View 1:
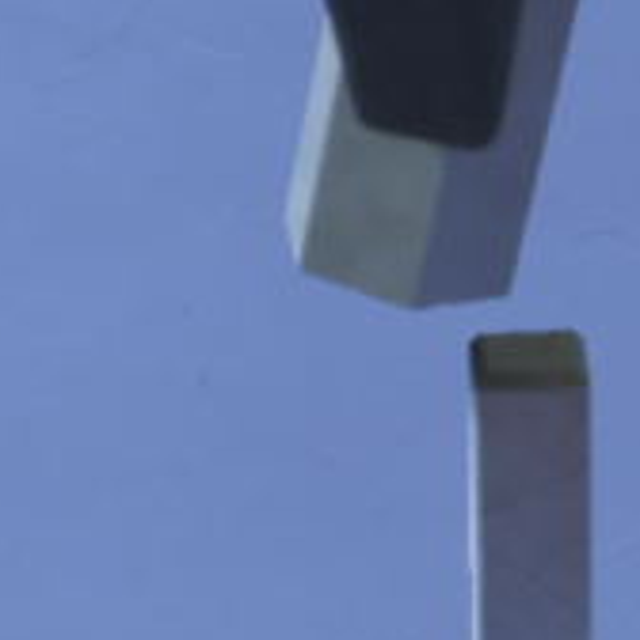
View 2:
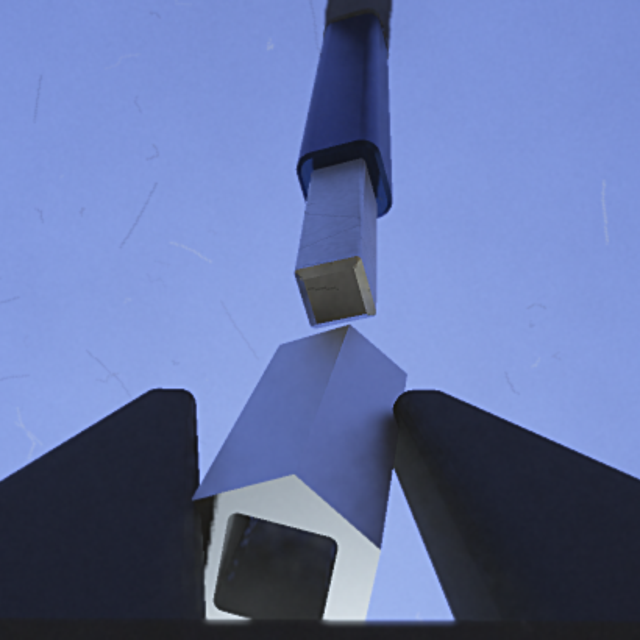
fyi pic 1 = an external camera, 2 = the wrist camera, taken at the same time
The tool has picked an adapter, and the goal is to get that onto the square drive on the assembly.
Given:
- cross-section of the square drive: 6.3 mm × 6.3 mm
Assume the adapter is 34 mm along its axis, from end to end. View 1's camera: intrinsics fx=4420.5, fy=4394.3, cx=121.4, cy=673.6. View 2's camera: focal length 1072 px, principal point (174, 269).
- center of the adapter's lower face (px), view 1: (395, 260)
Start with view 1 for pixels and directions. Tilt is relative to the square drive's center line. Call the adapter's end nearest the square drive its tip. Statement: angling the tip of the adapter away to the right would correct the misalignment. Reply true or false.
true
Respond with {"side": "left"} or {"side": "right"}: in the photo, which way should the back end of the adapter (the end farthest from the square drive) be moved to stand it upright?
{"side": "left"}
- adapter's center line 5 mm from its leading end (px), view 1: (413, 176)
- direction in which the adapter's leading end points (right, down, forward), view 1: [-0.17, 0.86, 0.49]
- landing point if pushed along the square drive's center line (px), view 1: (397, 343)
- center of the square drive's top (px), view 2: (335, 296)
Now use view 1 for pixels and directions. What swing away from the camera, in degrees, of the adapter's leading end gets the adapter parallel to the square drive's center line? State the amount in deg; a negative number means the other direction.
2
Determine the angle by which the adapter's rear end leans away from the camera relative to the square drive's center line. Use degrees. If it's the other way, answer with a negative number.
2
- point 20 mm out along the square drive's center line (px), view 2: (325, 412)
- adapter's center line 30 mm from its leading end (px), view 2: (285, 542)
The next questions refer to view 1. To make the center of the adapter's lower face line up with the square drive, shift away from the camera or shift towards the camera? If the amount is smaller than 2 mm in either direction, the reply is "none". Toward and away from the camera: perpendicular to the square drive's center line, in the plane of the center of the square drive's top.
none
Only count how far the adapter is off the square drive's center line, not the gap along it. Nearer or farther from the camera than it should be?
farther
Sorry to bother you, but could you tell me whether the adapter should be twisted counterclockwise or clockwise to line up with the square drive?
Counterclockwise
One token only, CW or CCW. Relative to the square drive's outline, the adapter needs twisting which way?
CCW
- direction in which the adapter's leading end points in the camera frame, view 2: [0.25, -0.21, 0.94]
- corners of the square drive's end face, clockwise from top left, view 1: (477, 331), (573, 327), (581, 370), (482, 374)
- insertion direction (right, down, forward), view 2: [0.17, -0.41, 0.89]
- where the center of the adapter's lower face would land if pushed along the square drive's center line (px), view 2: (337, 365)
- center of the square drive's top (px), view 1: (528, 350)
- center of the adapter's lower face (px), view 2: (335, 392)
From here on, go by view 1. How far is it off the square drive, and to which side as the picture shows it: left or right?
7.1 mm to the left
